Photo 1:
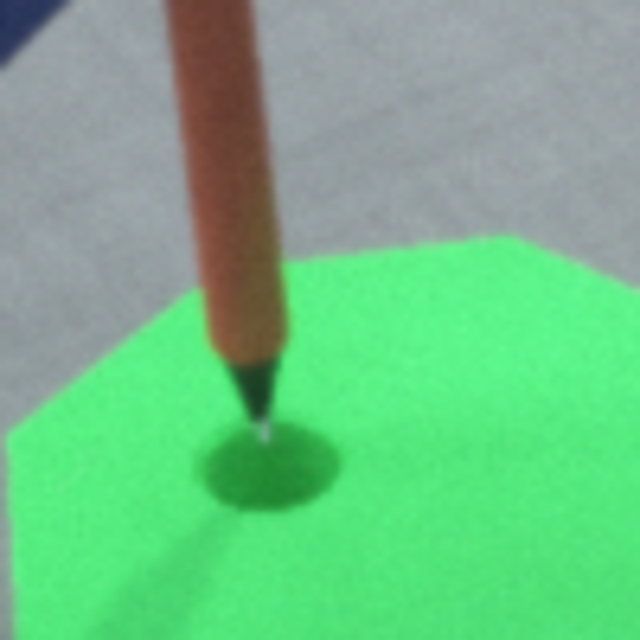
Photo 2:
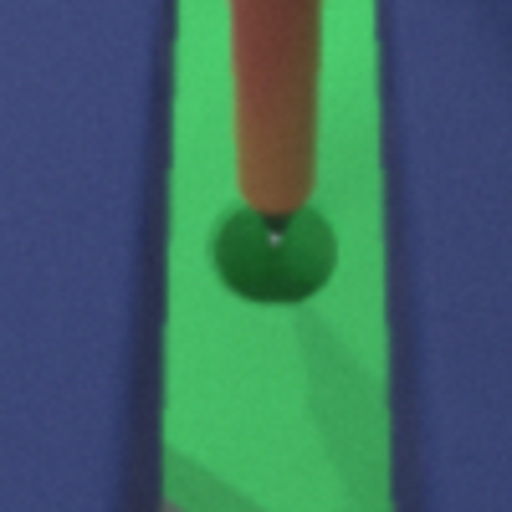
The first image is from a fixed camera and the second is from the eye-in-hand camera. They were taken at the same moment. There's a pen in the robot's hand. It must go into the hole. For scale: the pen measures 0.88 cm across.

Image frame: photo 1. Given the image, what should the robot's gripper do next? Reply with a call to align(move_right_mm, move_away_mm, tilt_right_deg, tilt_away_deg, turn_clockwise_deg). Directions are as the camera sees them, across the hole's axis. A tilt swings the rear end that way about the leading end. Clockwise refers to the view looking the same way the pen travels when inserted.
align(0.6, 0.4, -1, 0, 0)
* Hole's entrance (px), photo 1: (271, 460)
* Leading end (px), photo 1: (262, 439)
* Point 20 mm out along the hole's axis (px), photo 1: (251, 312)
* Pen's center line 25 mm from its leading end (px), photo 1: (239, 252)
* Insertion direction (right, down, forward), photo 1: [0.00, 0.79, 0.61]
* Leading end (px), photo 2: (276, 239)
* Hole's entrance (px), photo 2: (276, 246)
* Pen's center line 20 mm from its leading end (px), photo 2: (276, 149)
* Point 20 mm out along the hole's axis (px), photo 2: (274, 160)
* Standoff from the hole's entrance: 3 mm
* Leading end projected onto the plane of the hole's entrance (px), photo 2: (276, 252)
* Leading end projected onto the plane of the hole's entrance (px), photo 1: (265, 464)
